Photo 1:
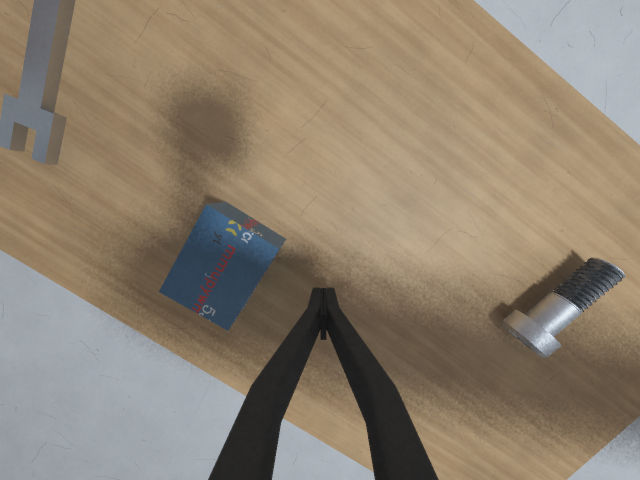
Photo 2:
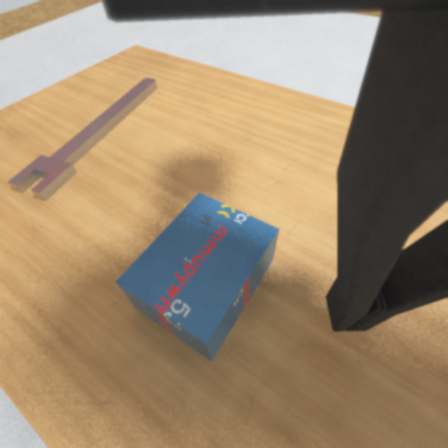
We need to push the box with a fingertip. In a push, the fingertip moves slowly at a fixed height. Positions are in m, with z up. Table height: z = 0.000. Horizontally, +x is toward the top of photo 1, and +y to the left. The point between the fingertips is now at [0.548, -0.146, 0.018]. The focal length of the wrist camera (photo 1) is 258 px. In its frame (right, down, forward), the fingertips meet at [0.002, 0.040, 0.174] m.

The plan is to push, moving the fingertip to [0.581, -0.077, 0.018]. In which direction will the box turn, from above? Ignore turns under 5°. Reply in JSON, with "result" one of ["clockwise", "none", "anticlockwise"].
{"result": "anticlockwise"}

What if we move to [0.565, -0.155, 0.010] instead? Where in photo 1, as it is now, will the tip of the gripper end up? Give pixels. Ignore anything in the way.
[336, 271]

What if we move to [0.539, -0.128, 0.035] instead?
[294, 325]

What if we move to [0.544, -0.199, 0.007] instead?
[398, 298]
